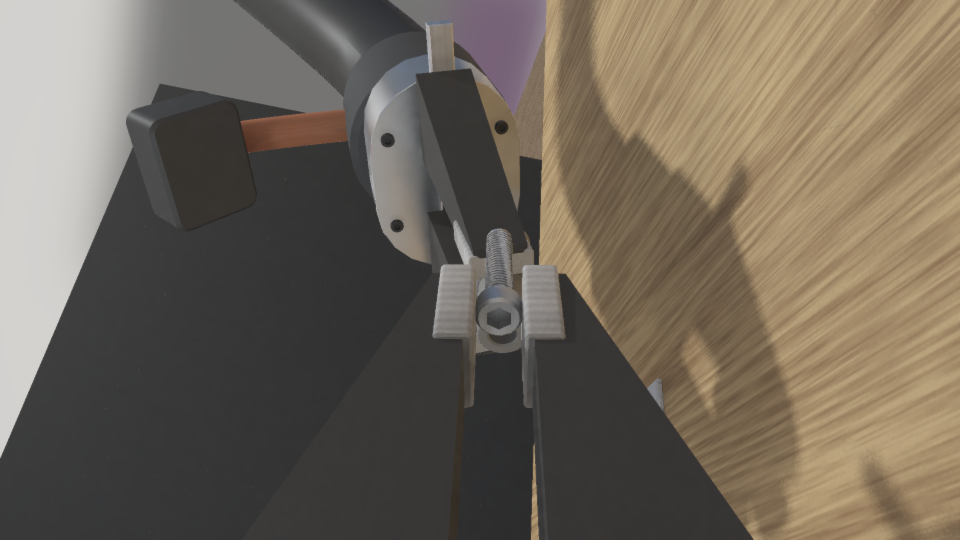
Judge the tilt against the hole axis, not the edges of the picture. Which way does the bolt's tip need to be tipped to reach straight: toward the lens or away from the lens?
Toward the lens, by 5°.
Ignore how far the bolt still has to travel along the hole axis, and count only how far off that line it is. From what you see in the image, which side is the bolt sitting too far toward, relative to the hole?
The left
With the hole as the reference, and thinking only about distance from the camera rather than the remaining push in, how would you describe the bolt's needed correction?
Further from the camera
